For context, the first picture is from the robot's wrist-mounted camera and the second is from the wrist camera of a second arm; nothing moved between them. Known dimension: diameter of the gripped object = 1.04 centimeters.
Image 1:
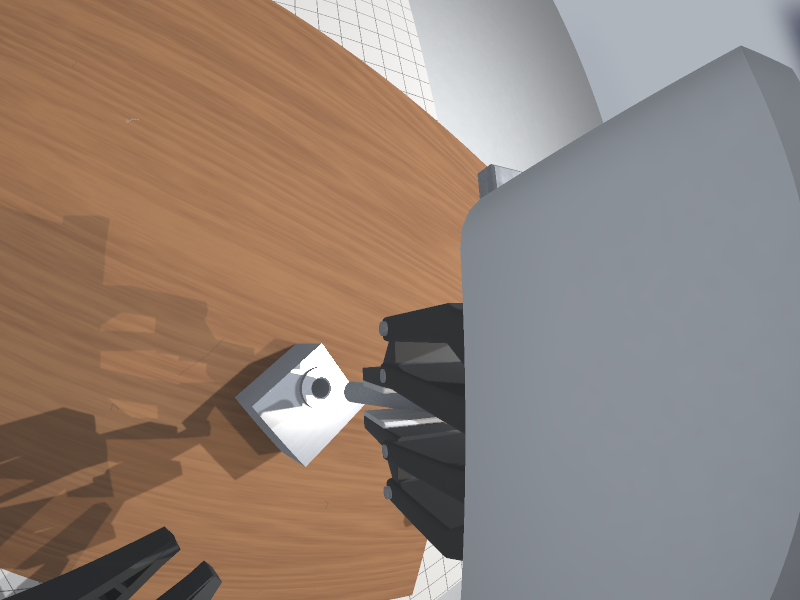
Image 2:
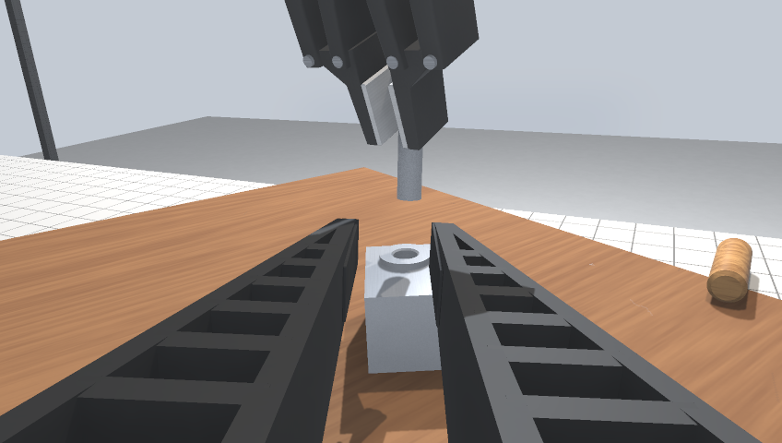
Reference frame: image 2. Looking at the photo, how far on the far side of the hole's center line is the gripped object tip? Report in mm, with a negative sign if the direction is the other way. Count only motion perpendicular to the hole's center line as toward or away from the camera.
4
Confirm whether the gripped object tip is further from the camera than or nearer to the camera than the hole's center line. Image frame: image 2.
further
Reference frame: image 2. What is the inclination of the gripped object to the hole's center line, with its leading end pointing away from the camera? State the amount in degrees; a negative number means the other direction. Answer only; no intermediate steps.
-5
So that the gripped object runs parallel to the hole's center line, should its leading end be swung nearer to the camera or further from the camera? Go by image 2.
further
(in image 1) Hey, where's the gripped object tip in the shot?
[352, 391]
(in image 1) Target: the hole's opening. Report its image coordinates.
[321, 388]
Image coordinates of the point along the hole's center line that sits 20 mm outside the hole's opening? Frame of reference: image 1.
[340, 392]
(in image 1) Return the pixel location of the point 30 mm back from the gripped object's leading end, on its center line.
[397, 396]
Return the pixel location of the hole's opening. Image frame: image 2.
[405, 253]
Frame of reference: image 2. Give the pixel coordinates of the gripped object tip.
[409, 198]
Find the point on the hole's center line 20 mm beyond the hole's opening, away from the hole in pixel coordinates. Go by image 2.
[404, 209]
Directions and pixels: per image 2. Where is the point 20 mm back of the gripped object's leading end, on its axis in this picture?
[410, 151]
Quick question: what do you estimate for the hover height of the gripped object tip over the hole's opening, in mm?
24 mm
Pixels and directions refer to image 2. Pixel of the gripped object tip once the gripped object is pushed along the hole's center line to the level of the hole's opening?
[410, 249]
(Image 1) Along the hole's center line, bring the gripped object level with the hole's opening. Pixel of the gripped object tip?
[328, 387]
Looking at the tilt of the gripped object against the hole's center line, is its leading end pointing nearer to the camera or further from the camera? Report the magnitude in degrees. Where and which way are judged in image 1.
nearer, 6 deg
